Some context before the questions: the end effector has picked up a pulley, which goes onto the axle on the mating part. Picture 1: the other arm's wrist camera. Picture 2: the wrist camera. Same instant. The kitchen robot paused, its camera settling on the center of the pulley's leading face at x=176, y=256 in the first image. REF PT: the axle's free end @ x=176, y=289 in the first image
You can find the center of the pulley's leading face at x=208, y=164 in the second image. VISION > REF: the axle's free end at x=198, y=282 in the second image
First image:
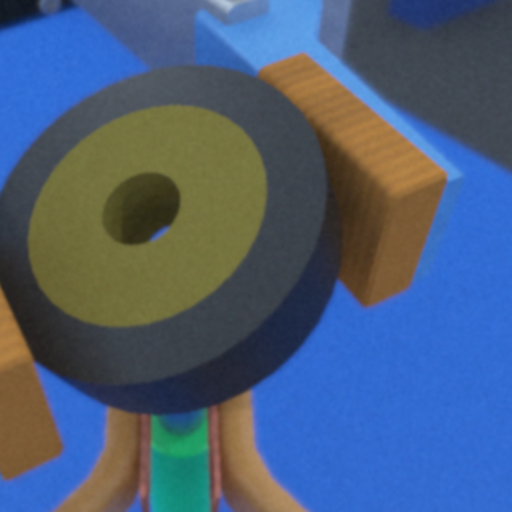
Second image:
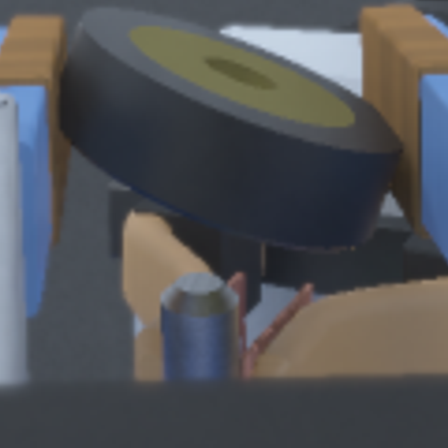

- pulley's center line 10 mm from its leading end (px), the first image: x=148, y=217
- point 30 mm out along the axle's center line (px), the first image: x=172, y=137
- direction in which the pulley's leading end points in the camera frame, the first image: [0.37, 0.46, 0.81]
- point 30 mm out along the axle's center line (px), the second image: x=191, y=40
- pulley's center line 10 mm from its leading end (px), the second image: x=234, y=90
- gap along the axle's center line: 13.3 mm
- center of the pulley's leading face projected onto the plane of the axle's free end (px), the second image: x=211, y=268
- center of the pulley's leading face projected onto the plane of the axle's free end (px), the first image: x=178, y=313

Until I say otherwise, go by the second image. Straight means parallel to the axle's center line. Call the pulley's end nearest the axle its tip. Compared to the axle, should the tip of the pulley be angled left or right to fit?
Right.

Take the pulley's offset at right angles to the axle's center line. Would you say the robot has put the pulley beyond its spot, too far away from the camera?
Yes

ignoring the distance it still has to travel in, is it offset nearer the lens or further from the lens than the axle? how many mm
further from the lens, 4.0 mm

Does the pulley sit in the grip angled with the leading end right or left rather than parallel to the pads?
left

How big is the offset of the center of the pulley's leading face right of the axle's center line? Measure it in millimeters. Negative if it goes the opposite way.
1.6

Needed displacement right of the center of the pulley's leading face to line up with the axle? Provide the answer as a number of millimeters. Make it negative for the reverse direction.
-1.6
